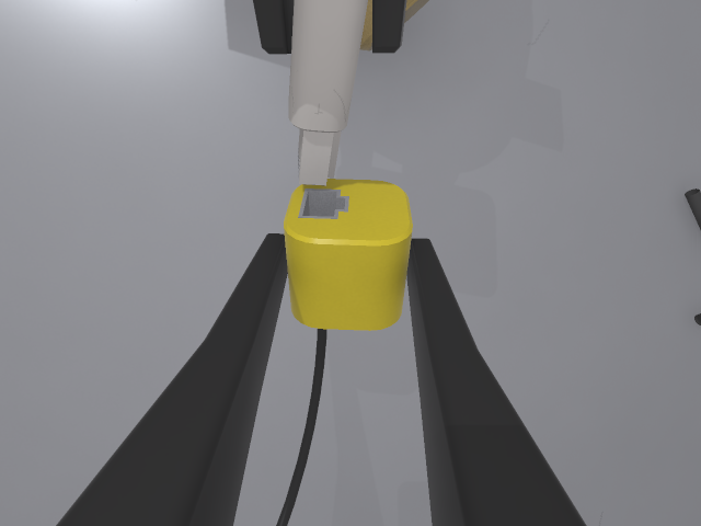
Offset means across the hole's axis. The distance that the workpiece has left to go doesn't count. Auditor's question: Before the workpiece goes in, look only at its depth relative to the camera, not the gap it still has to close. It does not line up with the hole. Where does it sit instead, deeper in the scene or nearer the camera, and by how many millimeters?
Deeper in the scene, 10.6 mm

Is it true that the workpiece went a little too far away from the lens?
Yes

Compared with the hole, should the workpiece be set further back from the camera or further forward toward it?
Further forward

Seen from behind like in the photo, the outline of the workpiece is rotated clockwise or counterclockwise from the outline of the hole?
counterclockwise

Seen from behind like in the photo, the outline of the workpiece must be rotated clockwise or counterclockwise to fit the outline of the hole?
clockwise

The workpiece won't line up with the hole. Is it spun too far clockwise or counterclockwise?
It's spun 9° too far counterclockwise.

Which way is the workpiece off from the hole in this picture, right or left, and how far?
Left, 2.0 mm

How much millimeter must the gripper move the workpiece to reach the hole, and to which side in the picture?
2.0 mm to the right

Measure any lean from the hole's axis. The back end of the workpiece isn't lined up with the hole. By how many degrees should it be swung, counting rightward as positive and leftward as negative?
-7°

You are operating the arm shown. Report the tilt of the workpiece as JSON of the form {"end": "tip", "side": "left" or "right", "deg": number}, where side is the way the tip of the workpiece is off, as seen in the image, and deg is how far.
{"end": "tip", "side": "left", "deg": 7}

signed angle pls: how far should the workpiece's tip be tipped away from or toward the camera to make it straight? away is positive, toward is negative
-10°

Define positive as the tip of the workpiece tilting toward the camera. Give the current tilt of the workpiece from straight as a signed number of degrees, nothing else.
-10

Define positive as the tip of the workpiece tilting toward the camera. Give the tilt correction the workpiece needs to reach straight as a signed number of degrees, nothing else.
10
